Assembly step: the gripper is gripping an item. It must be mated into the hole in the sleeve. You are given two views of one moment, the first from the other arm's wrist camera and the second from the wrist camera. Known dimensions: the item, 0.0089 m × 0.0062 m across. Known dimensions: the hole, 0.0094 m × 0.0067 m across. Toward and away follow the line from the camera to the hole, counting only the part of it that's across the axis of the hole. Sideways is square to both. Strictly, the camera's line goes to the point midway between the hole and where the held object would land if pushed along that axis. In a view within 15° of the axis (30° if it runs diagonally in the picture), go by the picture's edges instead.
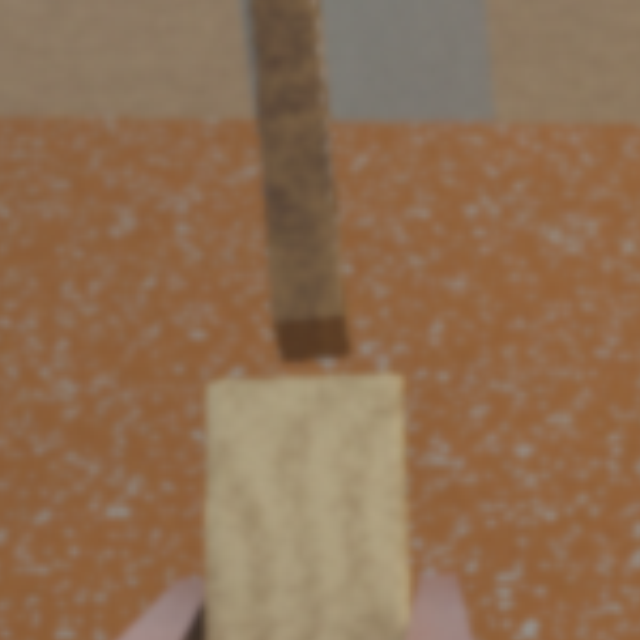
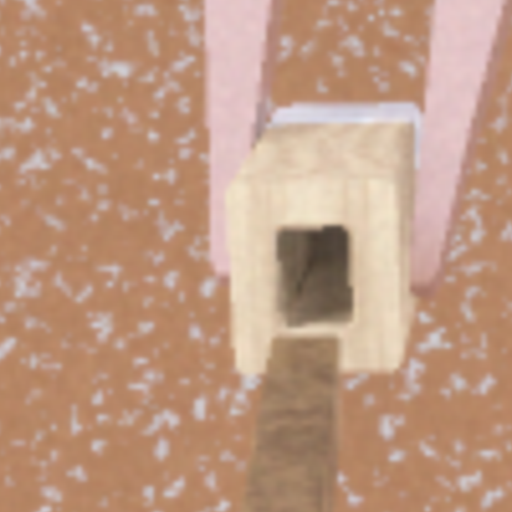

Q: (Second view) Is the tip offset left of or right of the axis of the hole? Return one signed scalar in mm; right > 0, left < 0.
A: 2.8
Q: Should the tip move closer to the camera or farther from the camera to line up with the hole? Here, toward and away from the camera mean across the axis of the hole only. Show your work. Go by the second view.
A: The second view: tip at x=305, y=384, hole at x=314, y=277
The first view: tip at x=312, y=340, hole at x=309, y=417
Let g be the gap along the axis, d the offset away from the second view's camera, and s the offset to the right in the second view
s ≈ 2.8 mm
In the second view it looks 9.0 mm out along the axis: 0.26 g + 0.97 d - 0.02 s = 9.0
In the first view it looks 6.8 mm out along the axis: 0.94 g - 0.32 d - 0.15 s = 6.8
Solving: g = 10.0 mm, d = 6.7 mm
Answer: closer
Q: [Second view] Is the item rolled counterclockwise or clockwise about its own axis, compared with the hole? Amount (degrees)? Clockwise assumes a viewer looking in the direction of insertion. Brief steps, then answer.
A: Across its tip, its midline runs from x=270, y=384 to x=340, y=384
Matched to the hole, that would run from x=270, y=386 to x=340, y=382
So it's rolled about 2° clockwise
Answer: 2 deg clockwise
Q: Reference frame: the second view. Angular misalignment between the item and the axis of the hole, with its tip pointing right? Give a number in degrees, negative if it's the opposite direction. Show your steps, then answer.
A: Tip at x=305, y=384
30 mm back along its center line: x=290, y=501
If it were straight, that would be at x=266, y=490
The difference has a component of 26.1 px right
At about 12.77 px/mm, that's 26.1 / 12.77 = 2.0 mm
Its rear end leans asin(2.0 / 30) = 4° that way, so its tip points left
Answer: -4
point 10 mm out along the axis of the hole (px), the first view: x=307, y=306
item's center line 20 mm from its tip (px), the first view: x=296, y=141
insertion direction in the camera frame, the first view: [0.08, 0.89, -0.45]
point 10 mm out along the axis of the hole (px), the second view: x=303, y=304
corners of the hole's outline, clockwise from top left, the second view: x=275, y=229, x=348, y=226, x=353, y=326, x=280, y=328
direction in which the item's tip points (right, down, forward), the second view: [-0.07, -0.20, 0.98]
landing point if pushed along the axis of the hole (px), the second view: x=316, y=354
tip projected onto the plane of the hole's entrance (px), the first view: x=314, y=447
